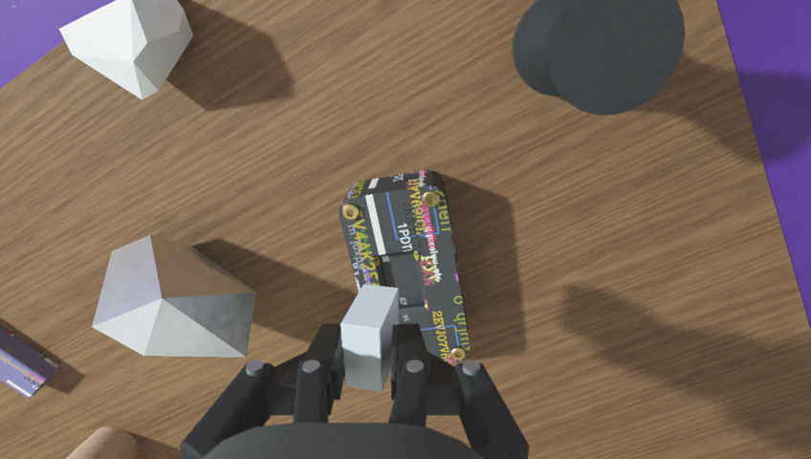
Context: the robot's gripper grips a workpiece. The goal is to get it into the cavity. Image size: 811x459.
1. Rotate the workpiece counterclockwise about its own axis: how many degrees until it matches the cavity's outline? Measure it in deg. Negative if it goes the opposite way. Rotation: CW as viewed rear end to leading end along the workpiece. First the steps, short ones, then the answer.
Across its leading end, its midline runs from [365, 313] to [398, 317]
Matched to the cavity, that would run from [365, 316] to [398, 314]
So it's rolled about 11° clockwise
Final answer: 11
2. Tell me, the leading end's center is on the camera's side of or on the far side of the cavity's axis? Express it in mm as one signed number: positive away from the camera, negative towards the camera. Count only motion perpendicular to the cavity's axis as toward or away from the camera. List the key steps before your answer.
Leading end at [381, 315], cavity at [401, 284]
Gap along the axis ≈ 40.9 mm
Pushed straight in, it lands at [391, 261]
Its miss has a component of 20.8 px towards the camera
Scale that way ≈ 2.08 px/mm
Offset = 20.8 / 2.08 = 10.0 mm
Final answer: -10.0
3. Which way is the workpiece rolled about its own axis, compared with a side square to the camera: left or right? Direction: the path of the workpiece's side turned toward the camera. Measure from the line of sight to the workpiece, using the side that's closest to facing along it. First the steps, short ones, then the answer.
Across its leading end, its midline runs from [365, 313] to [398, 317]
Square to the camera, that would run from [366, 308] to [397, 322]
So it's rolled about 22° left
Final answer: Left
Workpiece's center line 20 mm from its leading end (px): [364, 352]
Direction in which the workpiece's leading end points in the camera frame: [0.21, -0.40, 0.89]
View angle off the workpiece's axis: 37°
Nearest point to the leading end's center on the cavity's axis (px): [394, 342]
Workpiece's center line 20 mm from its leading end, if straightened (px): [374, 352]
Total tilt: 9°
